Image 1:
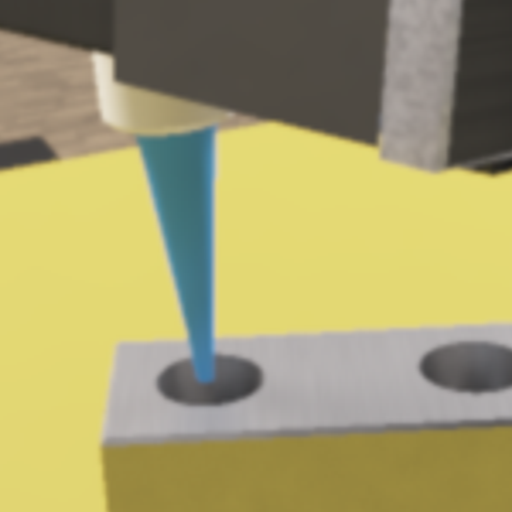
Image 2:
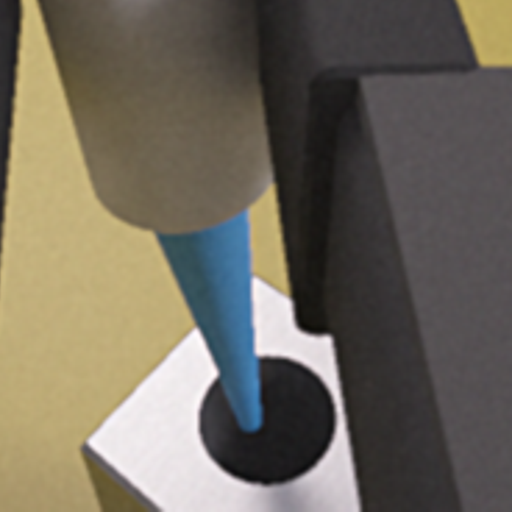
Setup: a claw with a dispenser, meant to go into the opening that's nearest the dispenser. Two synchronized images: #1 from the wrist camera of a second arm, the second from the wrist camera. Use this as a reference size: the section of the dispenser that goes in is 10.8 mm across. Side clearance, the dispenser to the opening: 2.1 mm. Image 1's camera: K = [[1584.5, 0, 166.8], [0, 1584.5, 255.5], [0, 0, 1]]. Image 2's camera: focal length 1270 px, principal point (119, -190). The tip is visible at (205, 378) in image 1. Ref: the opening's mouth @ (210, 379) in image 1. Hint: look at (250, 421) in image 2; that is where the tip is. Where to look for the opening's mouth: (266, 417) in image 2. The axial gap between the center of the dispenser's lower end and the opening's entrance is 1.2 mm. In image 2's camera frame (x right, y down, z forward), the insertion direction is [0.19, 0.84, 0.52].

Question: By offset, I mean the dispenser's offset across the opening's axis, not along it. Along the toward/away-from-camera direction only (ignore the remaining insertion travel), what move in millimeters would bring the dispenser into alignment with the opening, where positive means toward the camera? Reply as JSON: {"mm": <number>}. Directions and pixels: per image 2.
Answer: {"mm": -0.8}
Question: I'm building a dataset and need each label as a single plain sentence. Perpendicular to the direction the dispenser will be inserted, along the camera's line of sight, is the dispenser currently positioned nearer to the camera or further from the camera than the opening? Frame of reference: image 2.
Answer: It is positioned nearer to the camera.
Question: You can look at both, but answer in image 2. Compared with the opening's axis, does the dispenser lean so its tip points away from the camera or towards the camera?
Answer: Towards
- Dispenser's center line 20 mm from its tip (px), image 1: (189, 241)
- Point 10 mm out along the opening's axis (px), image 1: (205, 313)
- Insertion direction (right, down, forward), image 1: [0.08, 0.91, 0.40]
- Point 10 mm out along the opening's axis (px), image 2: (254, 359)
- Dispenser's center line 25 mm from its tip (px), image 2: (210, 257)
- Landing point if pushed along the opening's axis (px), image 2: (251, 428)
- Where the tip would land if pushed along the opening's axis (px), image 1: (206, 386)
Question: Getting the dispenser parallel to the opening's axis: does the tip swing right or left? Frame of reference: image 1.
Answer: Left
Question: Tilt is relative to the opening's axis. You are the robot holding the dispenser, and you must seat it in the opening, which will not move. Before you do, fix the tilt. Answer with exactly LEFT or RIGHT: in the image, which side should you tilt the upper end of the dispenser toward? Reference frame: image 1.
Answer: RIGHT
